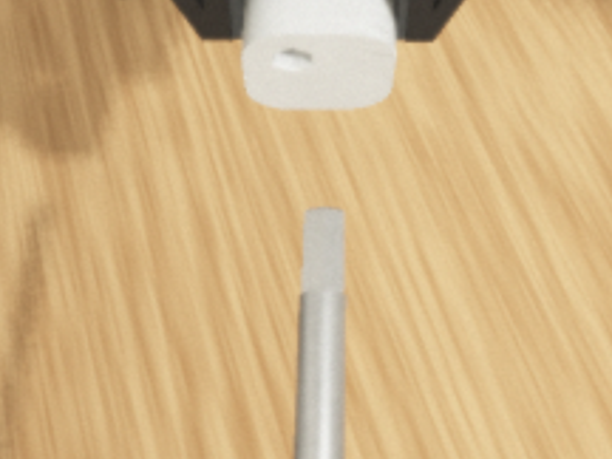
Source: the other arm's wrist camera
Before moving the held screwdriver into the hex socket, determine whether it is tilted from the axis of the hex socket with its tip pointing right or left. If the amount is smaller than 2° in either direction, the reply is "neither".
neither
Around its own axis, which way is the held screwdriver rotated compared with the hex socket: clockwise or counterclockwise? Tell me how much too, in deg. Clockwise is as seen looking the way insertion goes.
Hard to tell from this view: somewhere between 24° clockwise and 6° counterclockwise. A closer look or another angle would help.
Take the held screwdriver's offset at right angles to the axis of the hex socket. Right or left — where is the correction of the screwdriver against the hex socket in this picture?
Left
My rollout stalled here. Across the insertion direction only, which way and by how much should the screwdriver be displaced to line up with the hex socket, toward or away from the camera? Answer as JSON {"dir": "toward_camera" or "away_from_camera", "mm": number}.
{"dir": "away_from_camera", "mm": 1.5}
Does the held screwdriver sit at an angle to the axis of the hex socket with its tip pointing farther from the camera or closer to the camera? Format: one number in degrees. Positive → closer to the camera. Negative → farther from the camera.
3
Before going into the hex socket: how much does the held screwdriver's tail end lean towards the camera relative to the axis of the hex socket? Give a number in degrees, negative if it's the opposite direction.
-3
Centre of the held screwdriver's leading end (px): (324, 212)
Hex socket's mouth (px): (292, 59)
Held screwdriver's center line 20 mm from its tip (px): (320, 386)
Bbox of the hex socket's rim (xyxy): [273, 50, 311, 69]
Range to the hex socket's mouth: 12.5 cm
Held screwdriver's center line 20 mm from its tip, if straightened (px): (323, 385)
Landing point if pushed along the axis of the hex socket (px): (324, 55)
